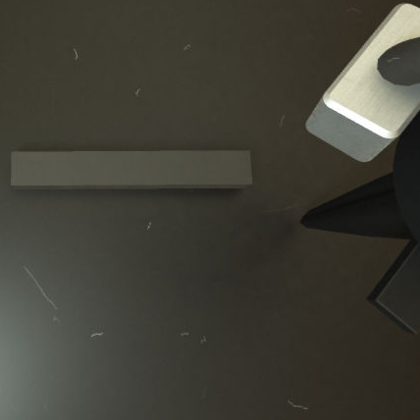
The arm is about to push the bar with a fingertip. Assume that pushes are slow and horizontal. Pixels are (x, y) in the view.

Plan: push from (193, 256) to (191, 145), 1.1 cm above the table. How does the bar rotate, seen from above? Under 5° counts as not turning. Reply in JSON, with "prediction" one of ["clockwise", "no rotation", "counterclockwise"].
{"prediction": "counterclockwise"}
